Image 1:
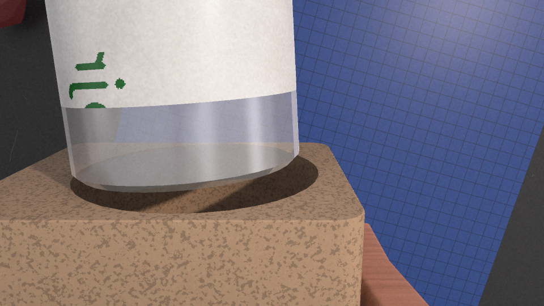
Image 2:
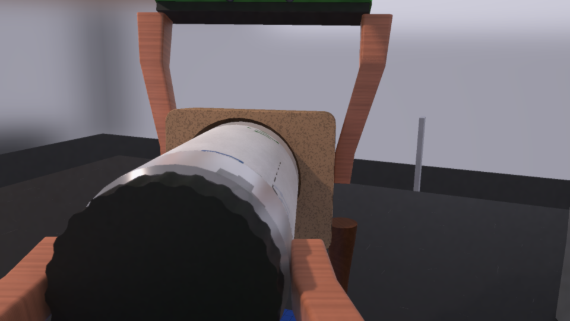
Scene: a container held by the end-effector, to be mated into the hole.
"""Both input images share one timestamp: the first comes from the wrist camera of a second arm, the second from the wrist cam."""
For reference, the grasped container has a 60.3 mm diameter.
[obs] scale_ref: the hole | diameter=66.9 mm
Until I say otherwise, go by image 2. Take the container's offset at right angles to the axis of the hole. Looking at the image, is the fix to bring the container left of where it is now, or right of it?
The fix is to bring it left.

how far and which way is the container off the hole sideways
2 mm right

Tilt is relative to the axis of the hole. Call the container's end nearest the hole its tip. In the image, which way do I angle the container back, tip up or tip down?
Tip down

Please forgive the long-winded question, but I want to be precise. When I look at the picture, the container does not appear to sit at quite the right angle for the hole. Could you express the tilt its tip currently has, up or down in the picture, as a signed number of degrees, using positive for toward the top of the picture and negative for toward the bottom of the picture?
+2°

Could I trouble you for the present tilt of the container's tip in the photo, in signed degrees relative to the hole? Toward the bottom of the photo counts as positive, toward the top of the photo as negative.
-2°

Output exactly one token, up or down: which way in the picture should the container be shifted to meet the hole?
down

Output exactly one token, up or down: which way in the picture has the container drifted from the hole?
up

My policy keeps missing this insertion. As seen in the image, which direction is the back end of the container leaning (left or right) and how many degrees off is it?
Right, 3 degrees

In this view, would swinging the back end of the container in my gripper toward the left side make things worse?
No

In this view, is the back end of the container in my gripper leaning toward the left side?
No
